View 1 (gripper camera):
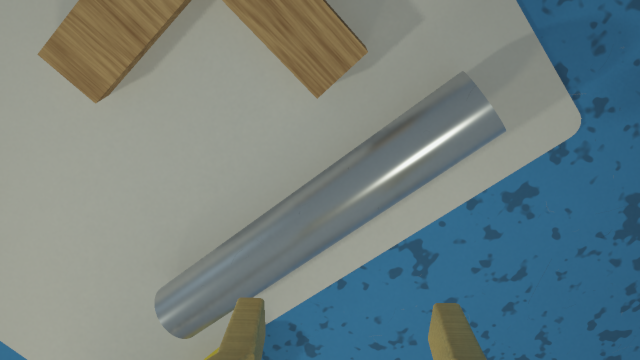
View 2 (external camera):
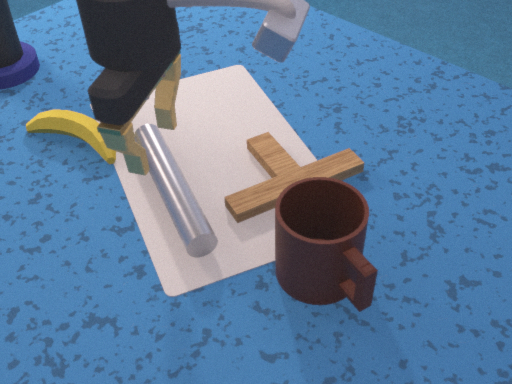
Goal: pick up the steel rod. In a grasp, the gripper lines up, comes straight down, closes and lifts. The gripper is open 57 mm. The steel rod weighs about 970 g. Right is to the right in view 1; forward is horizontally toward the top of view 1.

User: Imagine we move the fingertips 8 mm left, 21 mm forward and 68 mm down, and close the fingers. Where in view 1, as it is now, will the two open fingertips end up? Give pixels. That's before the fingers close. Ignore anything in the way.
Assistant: (264, 177) and (388, 181)

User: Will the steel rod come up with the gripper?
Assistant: No

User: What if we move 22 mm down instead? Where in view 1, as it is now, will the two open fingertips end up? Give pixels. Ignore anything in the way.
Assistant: (272, 277) and (418, 281)

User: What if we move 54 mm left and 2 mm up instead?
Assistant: (105, 320) and (271, 325)

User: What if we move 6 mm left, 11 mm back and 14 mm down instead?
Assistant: (256, 313) and (405, 317)
